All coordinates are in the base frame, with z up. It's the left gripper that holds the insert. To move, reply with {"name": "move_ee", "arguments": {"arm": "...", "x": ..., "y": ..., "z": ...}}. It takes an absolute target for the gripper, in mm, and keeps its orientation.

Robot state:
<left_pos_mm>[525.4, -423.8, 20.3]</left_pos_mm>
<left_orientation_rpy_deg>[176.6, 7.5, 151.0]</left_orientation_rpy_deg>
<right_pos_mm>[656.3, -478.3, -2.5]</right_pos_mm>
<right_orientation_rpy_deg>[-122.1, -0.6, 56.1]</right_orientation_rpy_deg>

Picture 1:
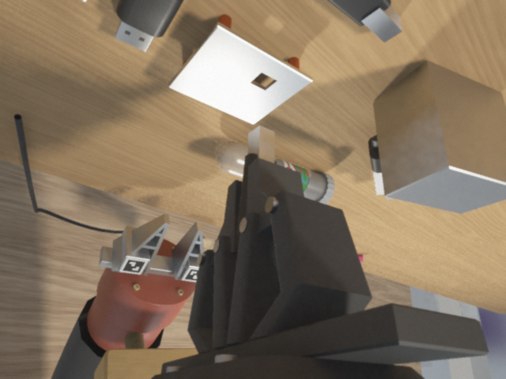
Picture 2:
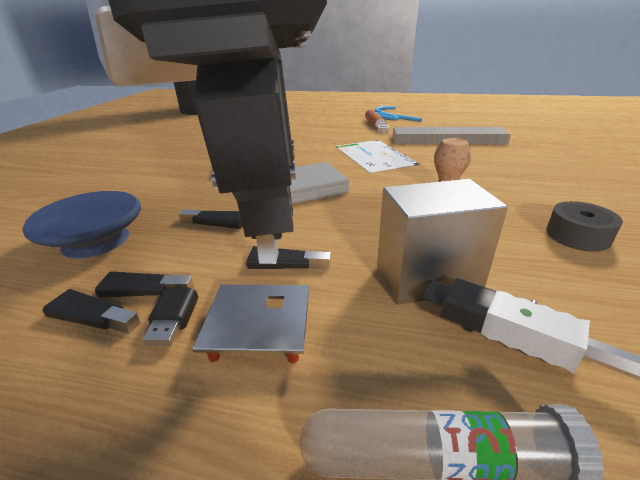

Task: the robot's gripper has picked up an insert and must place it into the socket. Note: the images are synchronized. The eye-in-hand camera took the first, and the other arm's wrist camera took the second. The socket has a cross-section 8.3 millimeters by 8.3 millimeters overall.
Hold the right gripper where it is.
{"name": "move_ee", "arguments": {"arm": "right", "x": 656.3, "y": -478.3, "z": -2.5}}
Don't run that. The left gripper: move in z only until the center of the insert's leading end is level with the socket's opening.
{"name": "move_ee", "arguments": {"arm": "left", "x": 525.4, "y": -423.8, "z": -4.3}}
